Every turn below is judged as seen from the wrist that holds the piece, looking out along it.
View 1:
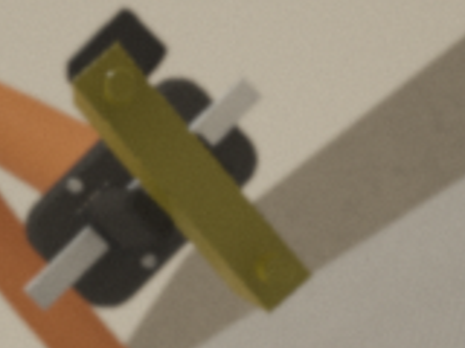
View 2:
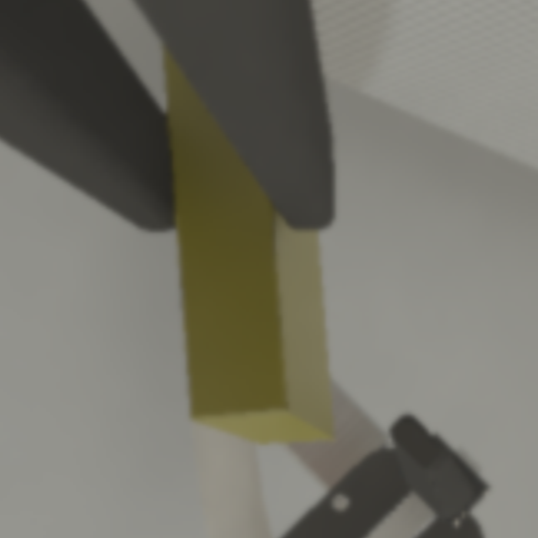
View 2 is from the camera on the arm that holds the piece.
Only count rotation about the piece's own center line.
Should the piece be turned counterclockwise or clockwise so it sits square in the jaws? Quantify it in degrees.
clockwise, 3.8 degrees
